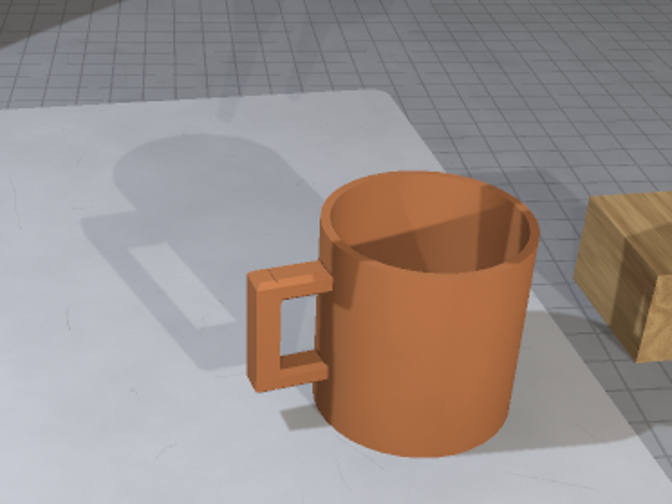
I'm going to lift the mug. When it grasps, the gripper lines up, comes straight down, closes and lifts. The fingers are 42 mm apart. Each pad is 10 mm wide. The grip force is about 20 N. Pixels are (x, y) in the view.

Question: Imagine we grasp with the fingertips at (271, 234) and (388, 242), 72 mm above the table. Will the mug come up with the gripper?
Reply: Yes
